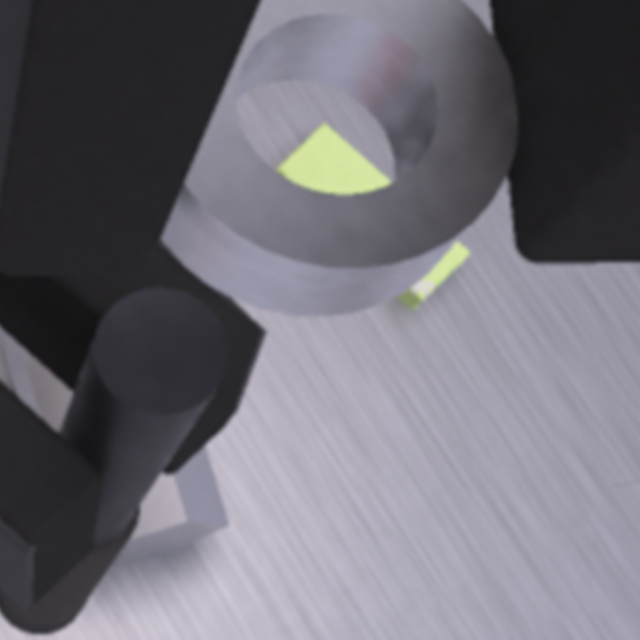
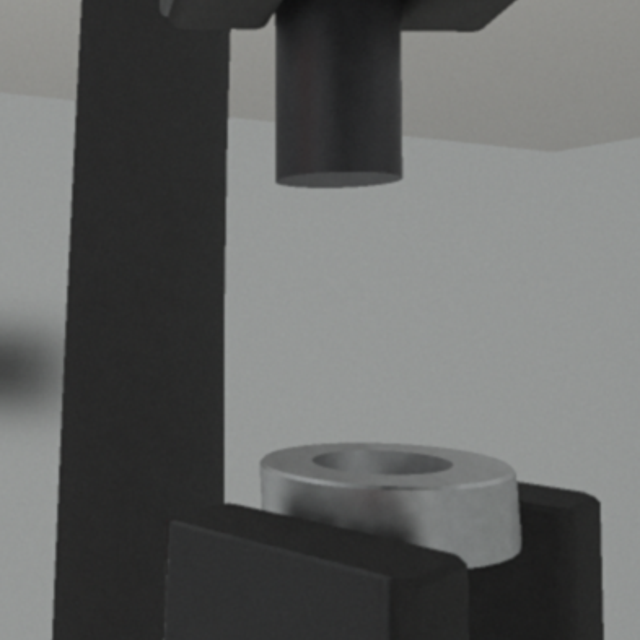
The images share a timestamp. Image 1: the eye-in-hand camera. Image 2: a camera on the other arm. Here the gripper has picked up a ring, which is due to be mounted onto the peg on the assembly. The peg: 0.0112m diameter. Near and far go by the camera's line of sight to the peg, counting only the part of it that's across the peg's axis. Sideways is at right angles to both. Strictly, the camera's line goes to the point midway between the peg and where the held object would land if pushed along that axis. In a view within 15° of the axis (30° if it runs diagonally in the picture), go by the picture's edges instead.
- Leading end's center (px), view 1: (300, 163)
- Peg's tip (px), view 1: (161, 350)
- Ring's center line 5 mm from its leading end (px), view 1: (327, 117)
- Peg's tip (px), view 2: (337, 180)
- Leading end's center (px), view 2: (380, 461)
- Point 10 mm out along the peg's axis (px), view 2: (337, 287)
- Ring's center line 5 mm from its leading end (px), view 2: (383, 516)
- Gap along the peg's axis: 26.1 mm
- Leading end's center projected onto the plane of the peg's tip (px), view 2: (378, 182)
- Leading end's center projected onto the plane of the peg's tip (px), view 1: (207, 327)

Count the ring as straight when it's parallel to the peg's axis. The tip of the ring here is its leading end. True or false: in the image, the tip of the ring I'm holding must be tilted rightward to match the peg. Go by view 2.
True

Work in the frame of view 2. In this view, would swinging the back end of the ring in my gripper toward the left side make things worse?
No

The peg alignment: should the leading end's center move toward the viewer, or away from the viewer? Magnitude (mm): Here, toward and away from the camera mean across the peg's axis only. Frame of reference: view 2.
Toward, 2.6 mm

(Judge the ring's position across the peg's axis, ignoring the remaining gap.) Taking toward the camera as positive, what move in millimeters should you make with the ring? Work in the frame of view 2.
2.6 mm

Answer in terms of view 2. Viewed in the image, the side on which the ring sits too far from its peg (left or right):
Right

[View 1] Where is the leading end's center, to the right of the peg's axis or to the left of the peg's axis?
Right
